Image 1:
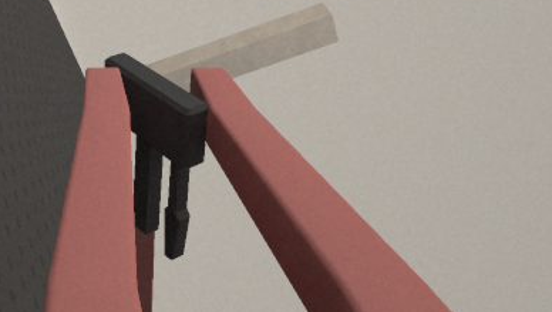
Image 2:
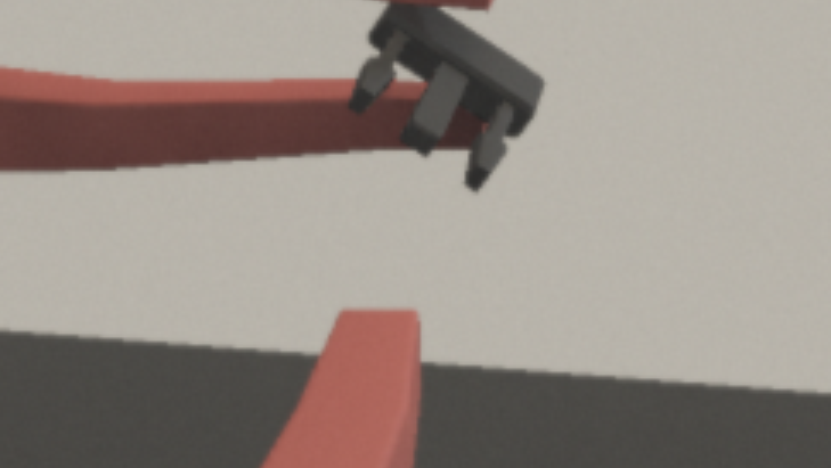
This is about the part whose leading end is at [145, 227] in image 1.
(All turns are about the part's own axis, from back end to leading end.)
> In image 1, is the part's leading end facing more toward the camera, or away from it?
Away
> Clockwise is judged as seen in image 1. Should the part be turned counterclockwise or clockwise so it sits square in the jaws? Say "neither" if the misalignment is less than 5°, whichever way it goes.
Clockwise
